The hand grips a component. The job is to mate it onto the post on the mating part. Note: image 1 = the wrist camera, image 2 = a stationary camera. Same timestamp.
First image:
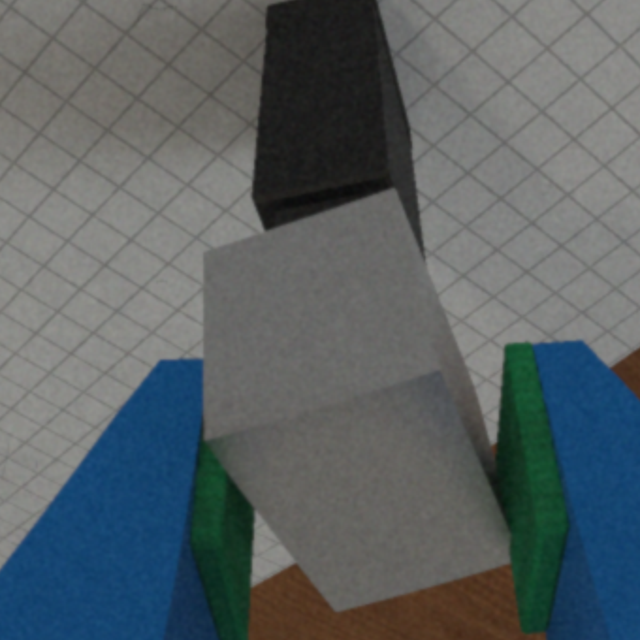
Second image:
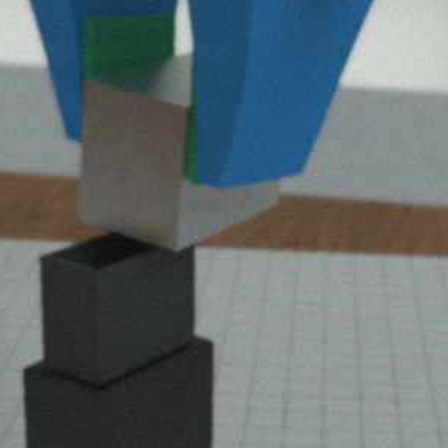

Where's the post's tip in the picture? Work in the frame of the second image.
(119, 245)
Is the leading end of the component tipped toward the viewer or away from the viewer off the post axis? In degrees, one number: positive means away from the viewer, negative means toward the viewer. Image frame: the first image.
1
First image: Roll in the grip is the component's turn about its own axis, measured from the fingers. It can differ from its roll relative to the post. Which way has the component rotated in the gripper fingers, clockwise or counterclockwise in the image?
Counterclockwise
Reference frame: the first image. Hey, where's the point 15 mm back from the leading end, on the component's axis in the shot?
(369, 443)
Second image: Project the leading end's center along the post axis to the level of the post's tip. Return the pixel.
(181, 231)
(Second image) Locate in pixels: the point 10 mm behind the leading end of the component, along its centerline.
(186, 152)
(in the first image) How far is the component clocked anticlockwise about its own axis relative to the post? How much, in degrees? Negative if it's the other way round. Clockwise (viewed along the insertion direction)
5
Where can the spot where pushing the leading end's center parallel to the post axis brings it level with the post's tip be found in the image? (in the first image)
(349, 303)
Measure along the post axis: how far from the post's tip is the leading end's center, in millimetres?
3.1 mm
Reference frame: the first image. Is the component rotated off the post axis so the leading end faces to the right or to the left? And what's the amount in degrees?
5° left
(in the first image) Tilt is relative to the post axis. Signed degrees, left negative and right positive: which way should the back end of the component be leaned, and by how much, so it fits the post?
-5°
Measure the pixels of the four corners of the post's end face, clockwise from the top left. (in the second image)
(39, 256), (139, 221), (195, 235), (96, 273)
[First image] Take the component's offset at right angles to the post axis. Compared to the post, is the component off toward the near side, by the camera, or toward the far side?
Toward the near side, 12.2 mm.
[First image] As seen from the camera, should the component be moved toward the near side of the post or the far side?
far
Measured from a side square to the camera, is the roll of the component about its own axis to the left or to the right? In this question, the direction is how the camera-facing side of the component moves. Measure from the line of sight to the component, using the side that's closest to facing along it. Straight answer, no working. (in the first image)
Left
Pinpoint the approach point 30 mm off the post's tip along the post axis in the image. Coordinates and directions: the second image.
(116, 52)
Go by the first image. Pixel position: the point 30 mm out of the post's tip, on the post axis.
(361, 628)
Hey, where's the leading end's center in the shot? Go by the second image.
(181, 212)
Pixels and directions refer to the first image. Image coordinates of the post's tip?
(352, 382)
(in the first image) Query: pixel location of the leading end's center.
(350, 325)
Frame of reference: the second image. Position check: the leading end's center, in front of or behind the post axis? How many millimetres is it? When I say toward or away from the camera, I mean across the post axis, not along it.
7.3 mm behind
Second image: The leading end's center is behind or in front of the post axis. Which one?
Behind
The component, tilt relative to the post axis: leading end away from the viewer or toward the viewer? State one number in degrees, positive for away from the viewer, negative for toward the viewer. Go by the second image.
3
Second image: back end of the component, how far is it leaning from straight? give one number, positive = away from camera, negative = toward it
-3°
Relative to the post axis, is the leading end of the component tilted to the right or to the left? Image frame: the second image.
Left
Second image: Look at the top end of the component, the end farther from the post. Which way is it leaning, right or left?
Right
